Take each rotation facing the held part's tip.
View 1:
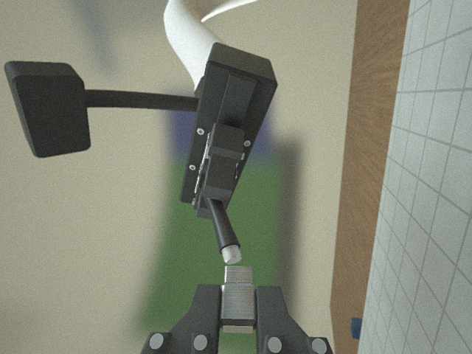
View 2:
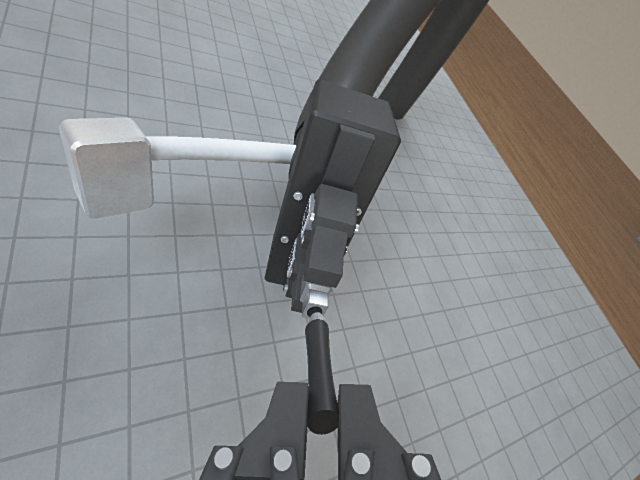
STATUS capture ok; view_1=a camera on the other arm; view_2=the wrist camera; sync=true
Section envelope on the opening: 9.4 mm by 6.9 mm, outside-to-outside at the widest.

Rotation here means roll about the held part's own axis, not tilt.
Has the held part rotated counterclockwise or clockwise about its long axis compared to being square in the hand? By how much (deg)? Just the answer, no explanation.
Counterclockwise, 15 degrees

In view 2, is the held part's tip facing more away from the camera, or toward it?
Away

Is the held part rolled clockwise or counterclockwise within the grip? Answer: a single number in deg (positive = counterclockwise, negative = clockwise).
15
